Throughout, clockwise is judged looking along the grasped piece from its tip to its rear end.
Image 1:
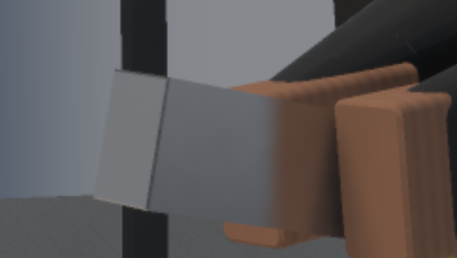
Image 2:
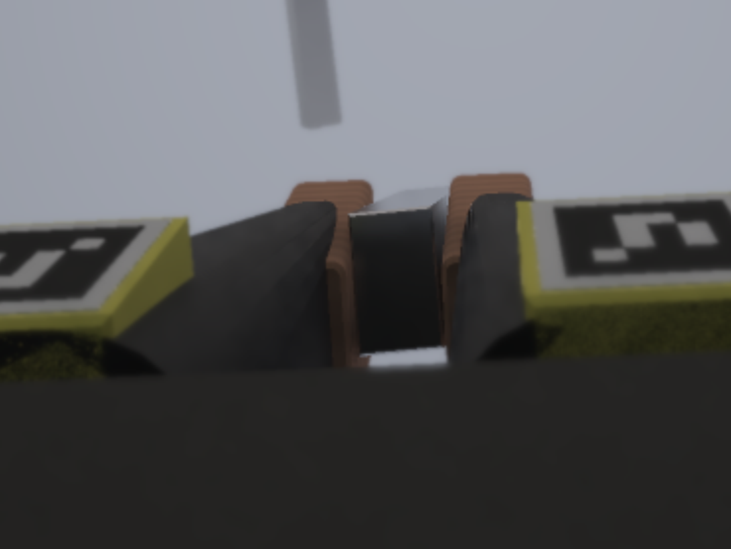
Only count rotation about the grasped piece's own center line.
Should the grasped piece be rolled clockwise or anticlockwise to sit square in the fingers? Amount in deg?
Anticlockwise, 3 deg

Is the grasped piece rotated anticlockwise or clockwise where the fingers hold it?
Clockwise

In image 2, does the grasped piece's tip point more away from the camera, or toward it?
Away
